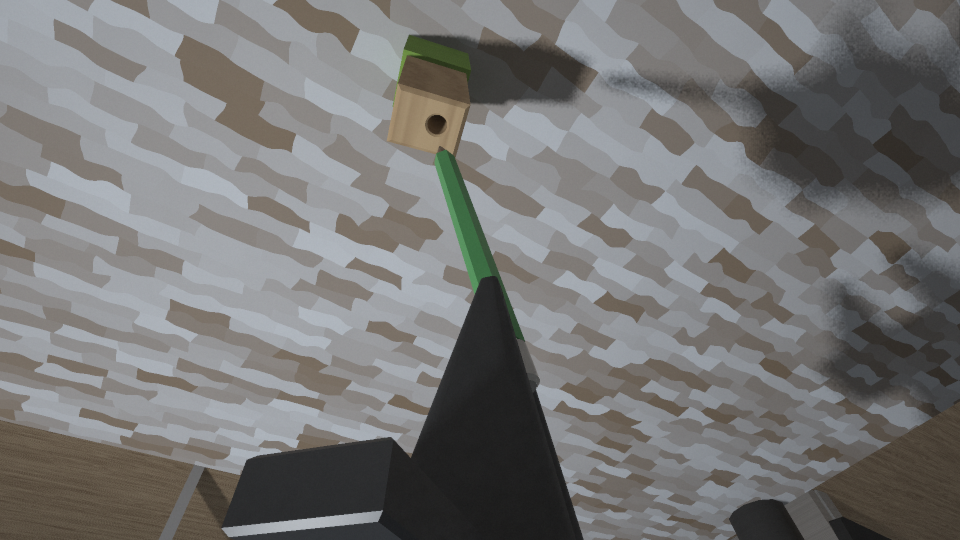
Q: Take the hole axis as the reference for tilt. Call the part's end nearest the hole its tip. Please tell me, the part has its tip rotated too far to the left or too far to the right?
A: Too far to the left.
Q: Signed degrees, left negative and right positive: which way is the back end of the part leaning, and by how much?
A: +9°
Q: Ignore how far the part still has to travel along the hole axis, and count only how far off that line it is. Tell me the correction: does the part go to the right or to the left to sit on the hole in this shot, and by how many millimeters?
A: To the left, 1.5 millimeters
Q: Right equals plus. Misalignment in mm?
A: 1.5 mm
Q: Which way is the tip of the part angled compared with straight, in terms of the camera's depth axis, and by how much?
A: Toward the camera, 4°
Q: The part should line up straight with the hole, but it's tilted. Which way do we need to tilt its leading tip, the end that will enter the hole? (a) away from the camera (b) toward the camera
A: a
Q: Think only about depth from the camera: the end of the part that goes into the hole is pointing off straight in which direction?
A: Toward the camera
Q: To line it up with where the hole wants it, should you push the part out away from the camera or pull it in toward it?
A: Pull in
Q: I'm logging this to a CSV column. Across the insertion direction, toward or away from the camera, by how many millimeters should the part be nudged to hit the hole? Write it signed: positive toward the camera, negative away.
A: 1.0
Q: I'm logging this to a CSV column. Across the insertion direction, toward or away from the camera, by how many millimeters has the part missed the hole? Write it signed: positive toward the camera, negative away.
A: -1.0
